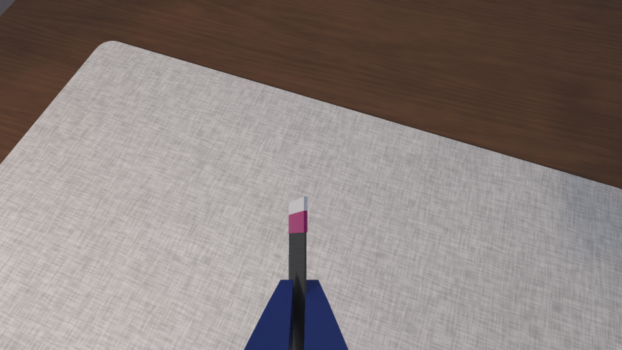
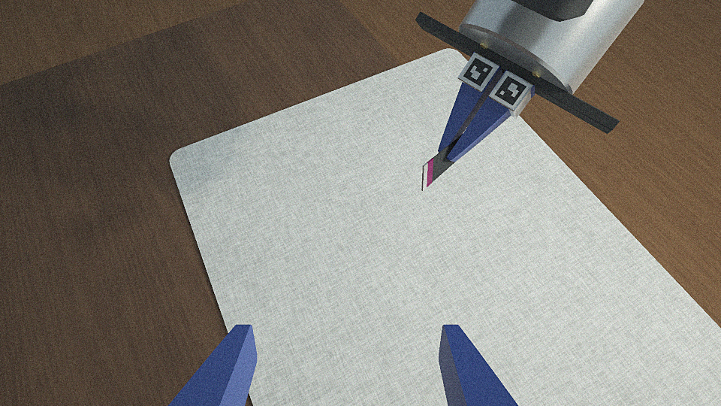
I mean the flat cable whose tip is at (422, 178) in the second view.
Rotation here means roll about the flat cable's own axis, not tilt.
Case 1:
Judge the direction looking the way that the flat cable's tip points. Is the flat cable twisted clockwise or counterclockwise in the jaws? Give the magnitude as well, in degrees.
Clockwise, 17 degrees
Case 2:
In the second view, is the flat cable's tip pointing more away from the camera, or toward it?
Toward
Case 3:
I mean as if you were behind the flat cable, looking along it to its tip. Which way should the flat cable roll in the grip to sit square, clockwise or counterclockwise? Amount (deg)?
Counterclockwise, 17 degrees
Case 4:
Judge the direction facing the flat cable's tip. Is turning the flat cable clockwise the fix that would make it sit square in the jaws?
Yes
